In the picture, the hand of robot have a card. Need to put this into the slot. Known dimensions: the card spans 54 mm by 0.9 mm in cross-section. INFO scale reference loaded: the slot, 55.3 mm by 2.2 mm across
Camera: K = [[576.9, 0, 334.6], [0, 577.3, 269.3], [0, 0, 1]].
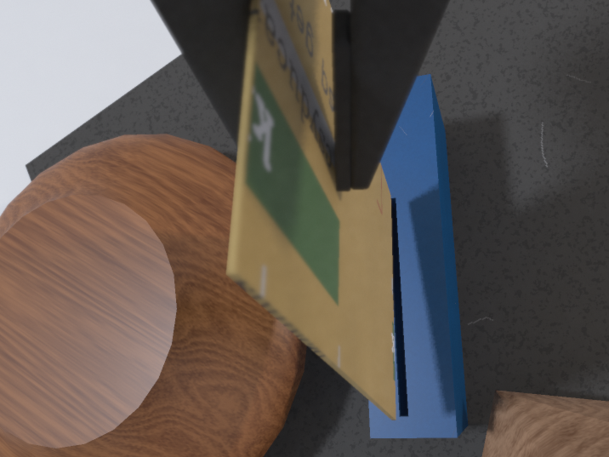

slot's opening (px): (397, 303)
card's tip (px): (391, 299)
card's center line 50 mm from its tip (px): (341, 193)
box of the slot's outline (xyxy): [387, 198, 408, 416]
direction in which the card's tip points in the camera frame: [0.24, 0.37, 0.90]

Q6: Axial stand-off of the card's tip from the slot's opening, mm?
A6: Hard to tell from nearly end-on: roughly 2 to 18 mm. A side view would help.
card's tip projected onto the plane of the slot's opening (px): (401, 306)

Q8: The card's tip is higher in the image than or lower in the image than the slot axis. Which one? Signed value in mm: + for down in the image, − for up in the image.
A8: 0.8

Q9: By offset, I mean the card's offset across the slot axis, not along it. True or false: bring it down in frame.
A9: False

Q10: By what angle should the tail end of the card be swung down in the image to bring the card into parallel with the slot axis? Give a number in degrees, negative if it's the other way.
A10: 11.2

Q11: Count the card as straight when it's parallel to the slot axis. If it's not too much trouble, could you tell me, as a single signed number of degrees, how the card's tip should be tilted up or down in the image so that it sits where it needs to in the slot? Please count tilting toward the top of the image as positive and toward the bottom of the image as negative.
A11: +11.2°

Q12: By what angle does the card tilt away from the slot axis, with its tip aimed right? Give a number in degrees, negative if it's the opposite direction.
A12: -2.3

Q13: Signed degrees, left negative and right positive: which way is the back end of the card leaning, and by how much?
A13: +2.3°
